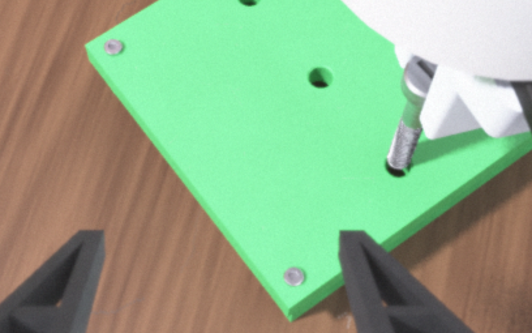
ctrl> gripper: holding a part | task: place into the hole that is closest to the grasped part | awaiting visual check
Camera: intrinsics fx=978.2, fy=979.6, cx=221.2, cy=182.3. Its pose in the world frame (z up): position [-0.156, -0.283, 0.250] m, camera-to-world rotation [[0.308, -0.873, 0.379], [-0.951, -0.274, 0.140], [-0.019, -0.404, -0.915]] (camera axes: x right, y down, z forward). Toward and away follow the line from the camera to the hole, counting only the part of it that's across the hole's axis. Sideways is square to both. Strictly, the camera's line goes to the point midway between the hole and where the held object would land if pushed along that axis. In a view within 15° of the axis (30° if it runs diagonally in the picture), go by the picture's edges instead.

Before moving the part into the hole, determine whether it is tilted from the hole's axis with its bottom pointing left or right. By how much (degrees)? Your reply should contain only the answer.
0.9 degrees left
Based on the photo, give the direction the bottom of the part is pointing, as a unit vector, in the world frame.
[-0.03, 0.02, -1.00]
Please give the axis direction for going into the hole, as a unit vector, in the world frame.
[0.00, 0.00, -1.00]
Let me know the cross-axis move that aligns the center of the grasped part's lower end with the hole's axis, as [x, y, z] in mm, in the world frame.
[-1.0, -0.5, 0.0]
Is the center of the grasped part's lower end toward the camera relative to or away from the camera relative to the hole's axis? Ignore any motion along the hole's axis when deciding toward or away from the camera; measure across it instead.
away
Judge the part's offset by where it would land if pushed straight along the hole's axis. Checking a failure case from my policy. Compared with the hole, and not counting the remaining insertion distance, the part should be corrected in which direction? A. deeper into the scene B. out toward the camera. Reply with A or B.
B
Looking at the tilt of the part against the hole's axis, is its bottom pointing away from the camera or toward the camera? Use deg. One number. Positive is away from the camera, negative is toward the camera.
-1.5
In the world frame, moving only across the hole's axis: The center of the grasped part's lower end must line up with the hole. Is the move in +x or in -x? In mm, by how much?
1 mm -x
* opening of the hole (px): (398, 165)
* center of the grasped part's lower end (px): (398, 158)
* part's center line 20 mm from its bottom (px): (412, 120)
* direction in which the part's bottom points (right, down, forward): [-0.01, 0.42, 0.91]
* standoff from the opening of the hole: 1 mm
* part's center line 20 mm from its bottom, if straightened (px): (411, 122)
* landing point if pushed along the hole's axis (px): (397, 161)
